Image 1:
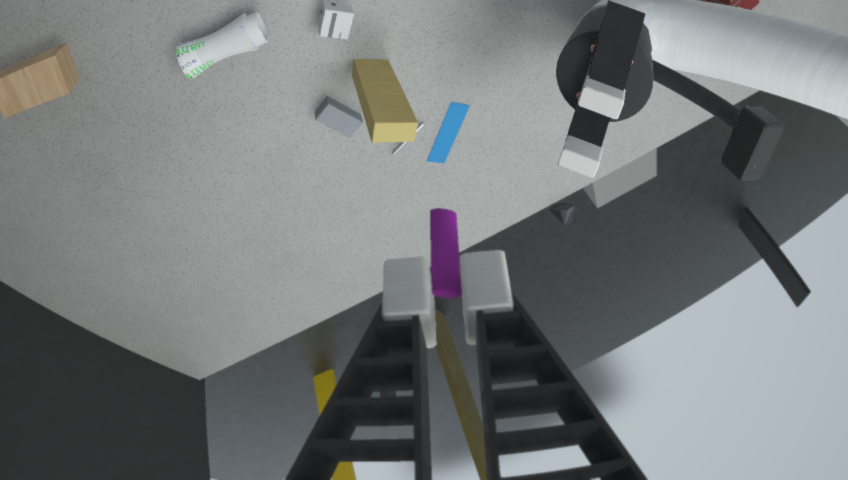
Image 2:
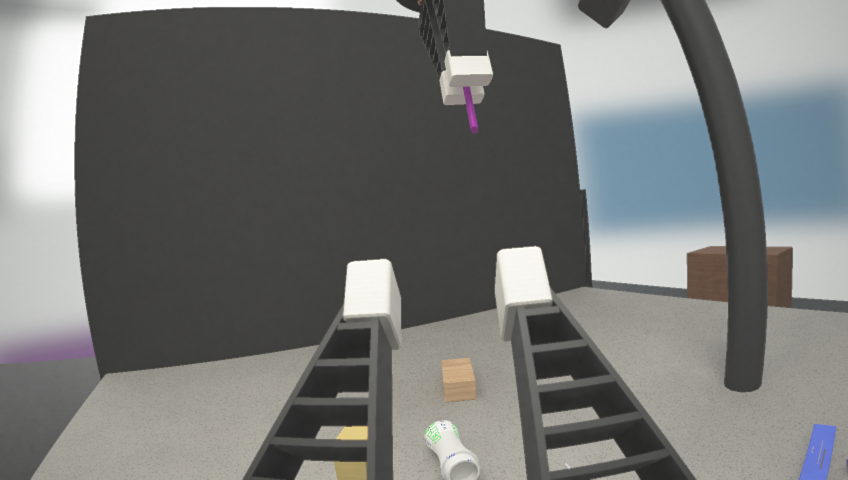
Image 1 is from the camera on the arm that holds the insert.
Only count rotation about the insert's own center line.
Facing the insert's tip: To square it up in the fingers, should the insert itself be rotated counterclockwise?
No
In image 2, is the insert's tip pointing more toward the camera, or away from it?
Toward
